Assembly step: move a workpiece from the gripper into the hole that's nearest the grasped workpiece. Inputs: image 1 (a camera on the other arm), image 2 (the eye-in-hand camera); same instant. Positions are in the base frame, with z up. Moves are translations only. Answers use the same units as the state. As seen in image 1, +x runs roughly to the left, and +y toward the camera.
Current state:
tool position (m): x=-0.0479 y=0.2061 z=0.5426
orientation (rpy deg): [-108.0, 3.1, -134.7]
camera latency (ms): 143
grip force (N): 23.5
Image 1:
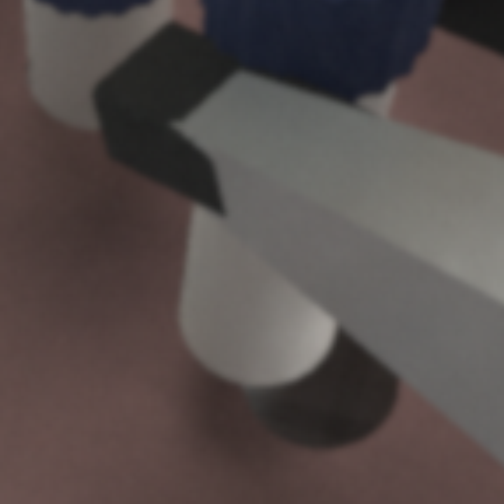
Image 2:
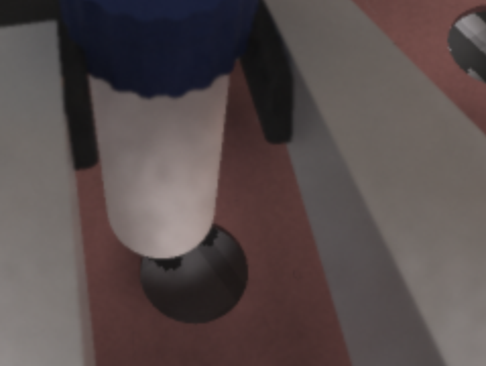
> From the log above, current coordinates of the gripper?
x=-0.0479 y=0.2061 z=0.5426
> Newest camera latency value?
143 ms
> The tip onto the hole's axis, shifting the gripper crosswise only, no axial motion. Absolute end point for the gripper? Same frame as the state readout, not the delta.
x=-0.0544 y=0.2081 z=0.5426
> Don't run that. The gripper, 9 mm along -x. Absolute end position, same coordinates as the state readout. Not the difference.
x=-0.0569 y=0.2061 z=0.5426
